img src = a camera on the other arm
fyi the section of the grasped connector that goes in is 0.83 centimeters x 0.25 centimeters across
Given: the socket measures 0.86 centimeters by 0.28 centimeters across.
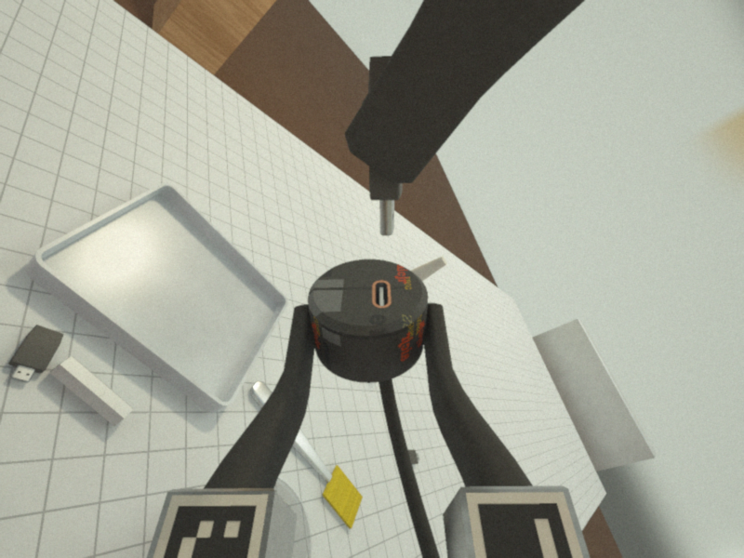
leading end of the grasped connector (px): [387, 232]
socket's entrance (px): [381, 293]
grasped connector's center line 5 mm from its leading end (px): [387, 207]
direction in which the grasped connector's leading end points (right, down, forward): [0.01, 0.95, 0.30]
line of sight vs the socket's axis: 51.7°
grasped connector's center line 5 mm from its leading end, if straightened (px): [387, 209]

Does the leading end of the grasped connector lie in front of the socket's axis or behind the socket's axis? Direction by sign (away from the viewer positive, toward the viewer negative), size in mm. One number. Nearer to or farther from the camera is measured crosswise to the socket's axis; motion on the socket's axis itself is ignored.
1

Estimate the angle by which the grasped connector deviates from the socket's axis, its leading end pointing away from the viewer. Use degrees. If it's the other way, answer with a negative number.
-18.5

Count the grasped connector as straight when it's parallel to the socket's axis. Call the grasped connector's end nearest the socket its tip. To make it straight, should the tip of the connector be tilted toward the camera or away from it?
The tip should be tilted 18.5° away from the camera.
